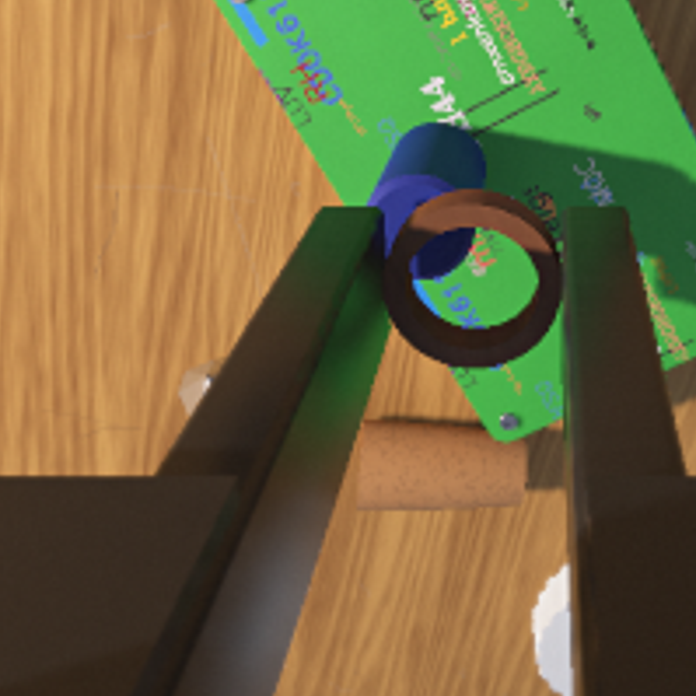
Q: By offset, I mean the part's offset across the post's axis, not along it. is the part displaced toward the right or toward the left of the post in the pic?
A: toward the right
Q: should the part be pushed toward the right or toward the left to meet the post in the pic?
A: toward the left
